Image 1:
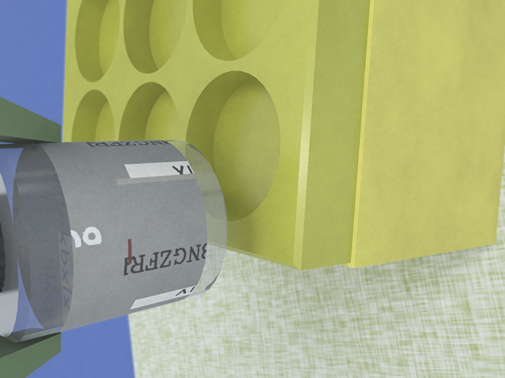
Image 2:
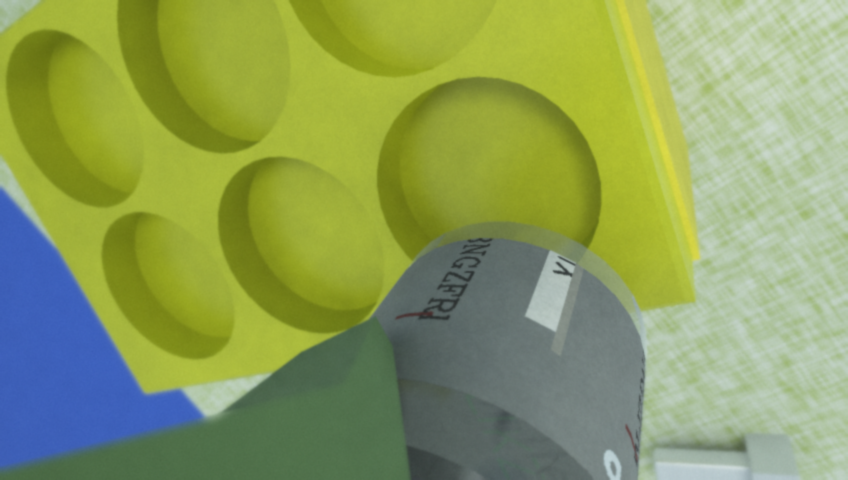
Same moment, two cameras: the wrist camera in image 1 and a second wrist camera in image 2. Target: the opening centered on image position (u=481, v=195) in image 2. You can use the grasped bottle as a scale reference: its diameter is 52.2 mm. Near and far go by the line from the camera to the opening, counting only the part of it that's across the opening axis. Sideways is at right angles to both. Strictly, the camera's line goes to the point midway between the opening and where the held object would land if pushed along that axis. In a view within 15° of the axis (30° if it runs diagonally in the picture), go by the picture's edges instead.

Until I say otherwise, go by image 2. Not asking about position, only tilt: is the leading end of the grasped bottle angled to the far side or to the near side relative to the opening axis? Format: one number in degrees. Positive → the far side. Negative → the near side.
-5
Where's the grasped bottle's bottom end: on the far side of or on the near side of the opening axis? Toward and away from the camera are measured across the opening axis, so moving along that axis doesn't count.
far side
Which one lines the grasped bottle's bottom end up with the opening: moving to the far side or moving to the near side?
near side
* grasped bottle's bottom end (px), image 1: (184, 217)
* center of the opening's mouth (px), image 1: (227, 146)
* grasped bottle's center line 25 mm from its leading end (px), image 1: (114, 227)
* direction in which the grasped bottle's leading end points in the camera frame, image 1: [0.77, -0.08, 0.63]
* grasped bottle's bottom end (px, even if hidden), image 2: (516, 326)
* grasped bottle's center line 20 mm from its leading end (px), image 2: (491, 391)
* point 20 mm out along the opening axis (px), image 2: (454, 226)
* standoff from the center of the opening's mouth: 21 mm
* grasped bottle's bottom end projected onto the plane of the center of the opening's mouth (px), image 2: (535, 283)
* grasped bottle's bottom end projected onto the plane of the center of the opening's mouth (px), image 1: (232, 215)
